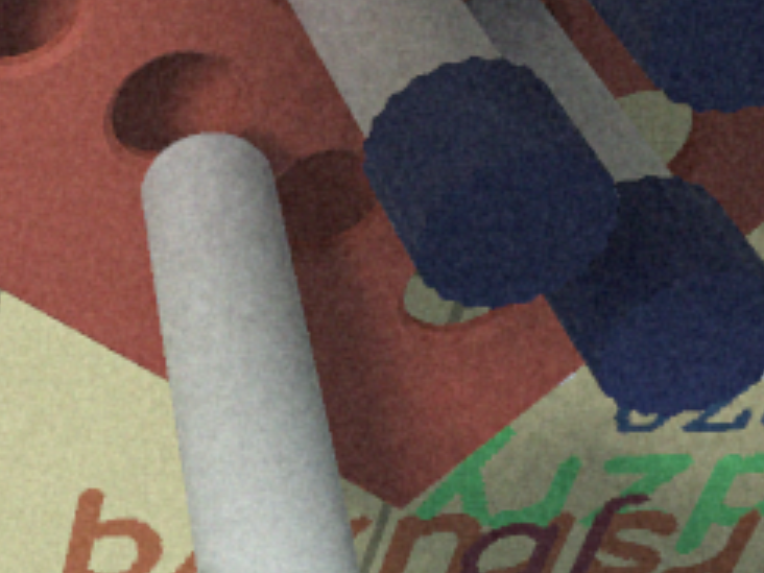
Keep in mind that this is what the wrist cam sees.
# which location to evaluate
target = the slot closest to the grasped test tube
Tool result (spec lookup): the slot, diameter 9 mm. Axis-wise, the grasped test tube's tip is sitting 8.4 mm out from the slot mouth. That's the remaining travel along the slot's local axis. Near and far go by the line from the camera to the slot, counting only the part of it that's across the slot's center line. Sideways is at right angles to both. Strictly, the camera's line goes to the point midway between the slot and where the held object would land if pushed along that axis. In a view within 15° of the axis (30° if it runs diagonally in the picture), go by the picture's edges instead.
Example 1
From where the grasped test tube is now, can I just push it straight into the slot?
No. Swing the grasped test tube's back end 8° right and 2° towards the camera, pivoting on its tip. Then push it straight in.

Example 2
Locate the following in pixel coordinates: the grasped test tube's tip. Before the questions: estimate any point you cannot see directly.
x=204, y=177

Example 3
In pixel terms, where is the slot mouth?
x=178, y=113

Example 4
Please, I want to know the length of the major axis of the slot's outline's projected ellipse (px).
135

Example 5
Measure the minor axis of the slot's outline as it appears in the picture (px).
102

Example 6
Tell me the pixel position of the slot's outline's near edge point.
x=157, y=65

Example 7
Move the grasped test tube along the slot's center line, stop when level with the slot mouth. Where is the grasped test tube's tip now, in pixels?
x=175, y=111
